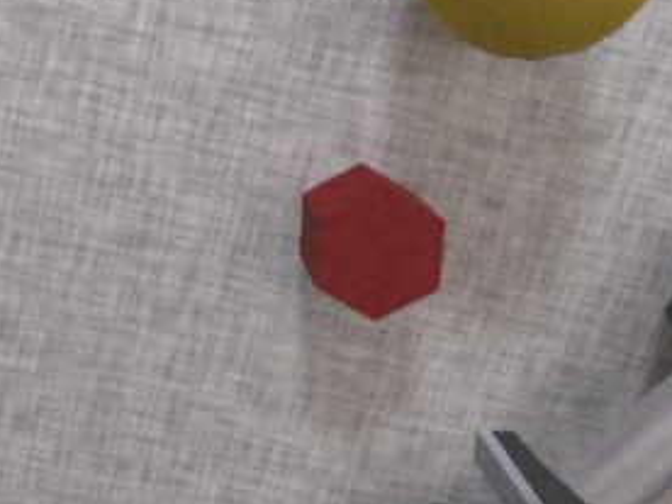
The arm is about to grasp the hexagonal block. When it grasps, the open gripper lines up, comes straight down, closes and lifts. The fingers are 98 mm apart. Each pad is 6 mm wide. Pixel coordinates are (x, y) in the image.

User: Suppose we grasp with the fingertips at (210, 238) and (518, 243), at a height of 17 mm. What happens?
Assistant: It's held firmly, and lifts cleanly.
